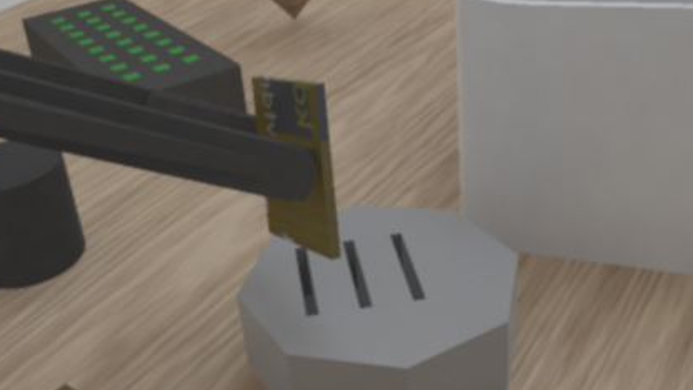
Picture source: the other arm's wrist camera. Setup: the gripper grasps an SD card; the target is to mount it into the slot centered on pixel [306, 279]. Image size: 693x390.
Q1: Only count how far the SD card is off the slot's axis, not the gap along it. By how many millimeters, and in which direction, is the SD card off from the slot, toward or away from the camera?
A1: 5.6 mm toward the camera

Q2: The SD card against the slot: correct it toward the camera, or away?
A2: away

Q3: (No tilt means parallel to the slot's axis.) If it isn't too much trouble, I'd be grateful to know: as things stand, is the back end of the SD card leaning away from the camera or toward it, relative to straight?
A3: Away

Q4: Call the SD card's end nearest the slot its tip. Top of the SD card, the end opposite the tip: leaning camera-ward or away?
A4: Away
